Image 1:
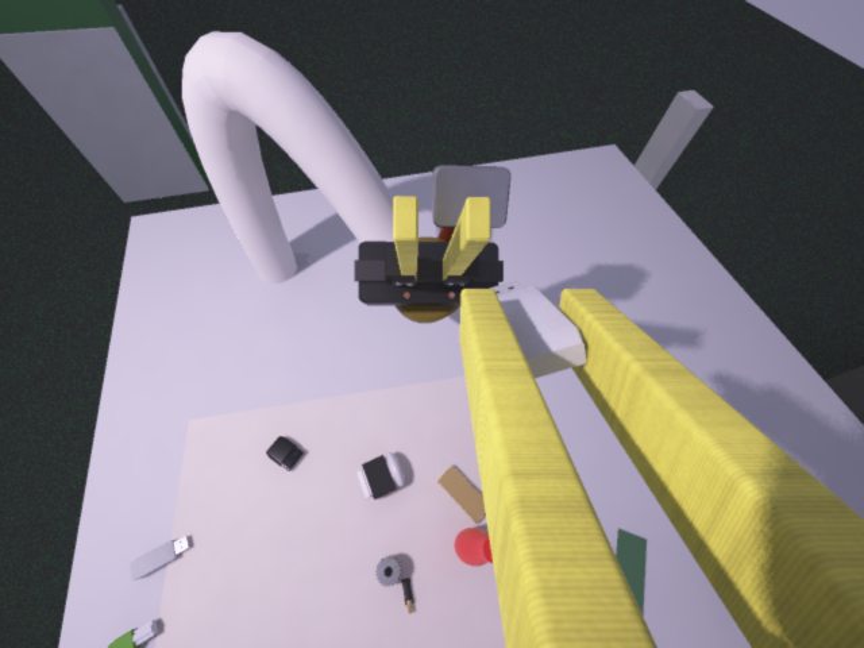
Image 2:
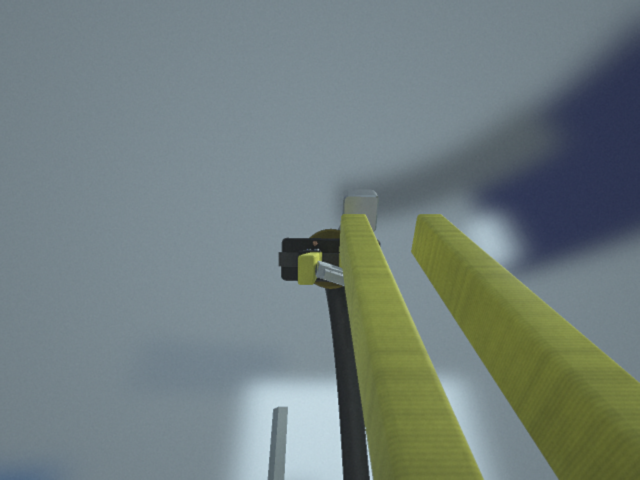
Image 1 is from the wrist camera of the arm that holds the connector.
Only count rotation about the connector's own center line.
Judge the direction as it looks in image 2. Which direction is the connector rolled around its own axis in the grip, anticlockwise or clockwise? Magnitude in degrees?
clockwise, 17 deg

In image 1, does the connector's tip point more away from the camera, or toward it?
away
